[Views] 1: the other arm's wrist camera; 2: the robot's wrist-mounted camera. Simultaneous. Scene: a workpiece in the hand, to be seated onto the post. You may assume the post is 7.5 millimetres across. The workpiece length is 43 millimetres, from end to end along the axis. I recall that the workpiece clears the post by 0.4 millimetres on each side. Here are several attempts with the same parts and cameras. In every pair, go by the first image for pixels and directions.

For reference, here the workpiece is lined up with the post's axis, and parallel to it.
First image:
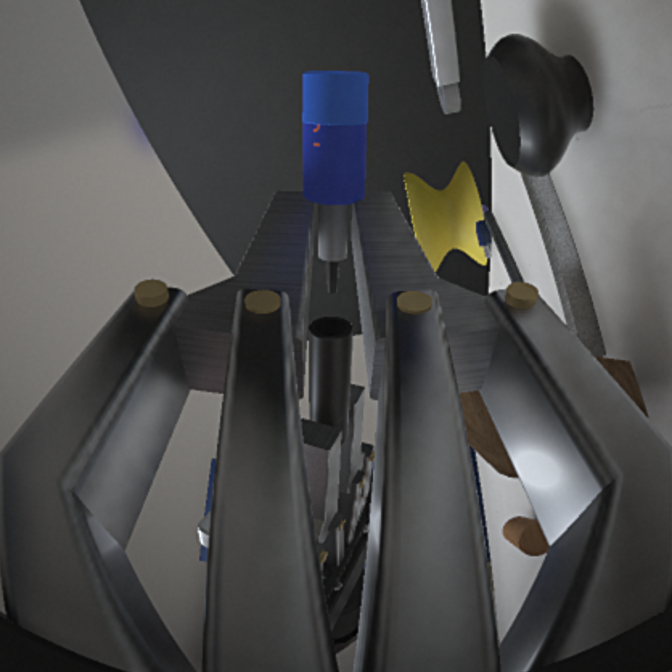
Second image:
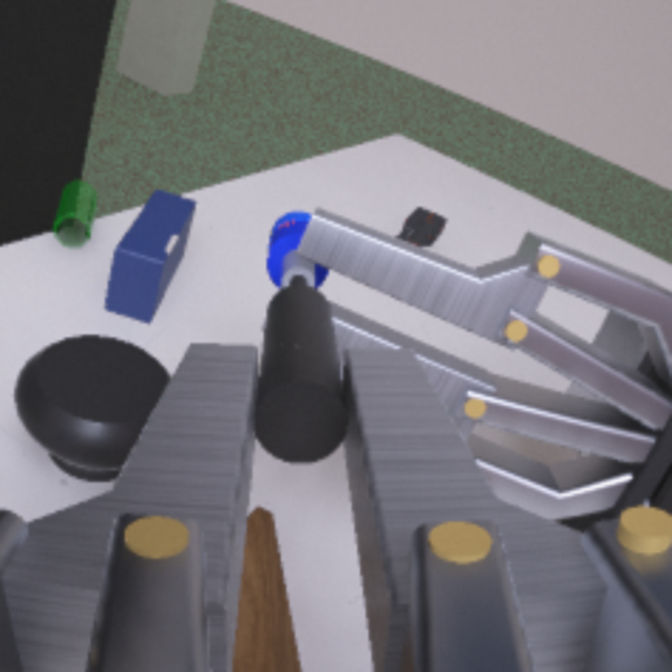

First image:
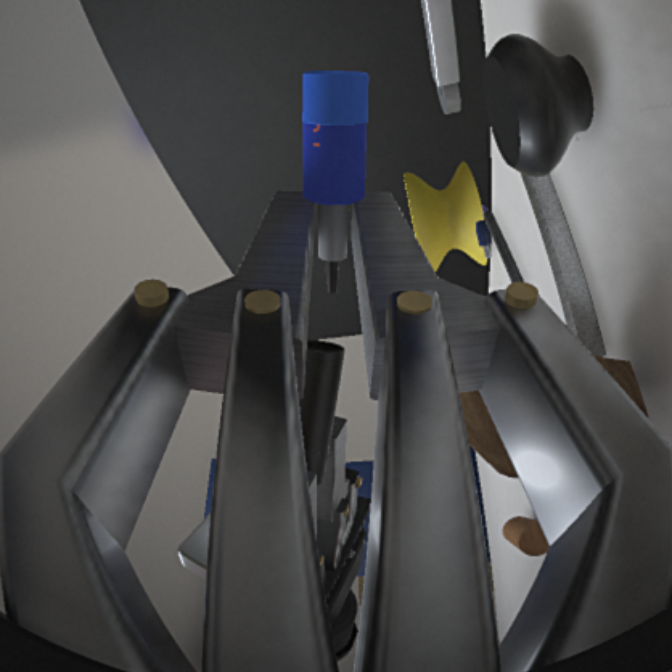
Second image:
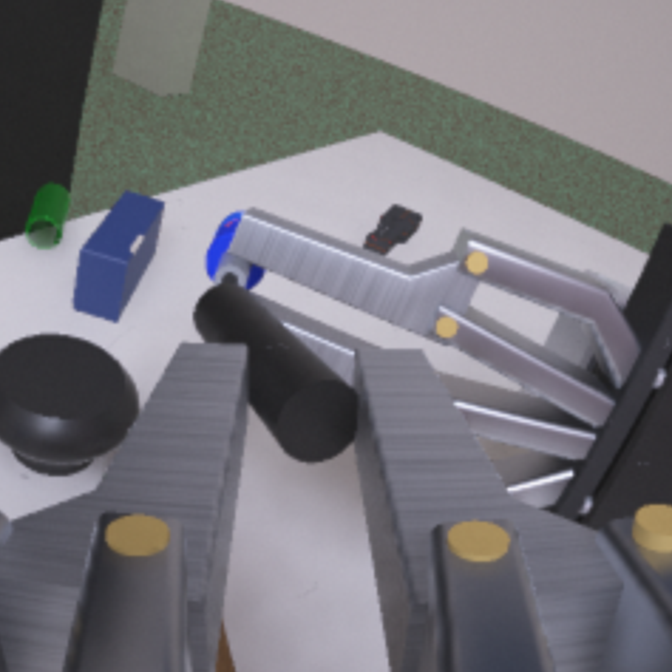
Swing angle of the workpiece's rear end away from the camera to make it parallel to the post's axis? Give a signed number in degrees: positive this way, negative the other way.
20.1
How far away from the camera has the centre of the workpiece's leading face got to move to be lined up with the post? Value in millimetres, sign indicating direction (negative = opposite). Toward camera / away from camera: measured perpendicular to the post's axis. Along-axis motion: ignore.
0.8
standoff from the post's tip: 16.7 mm
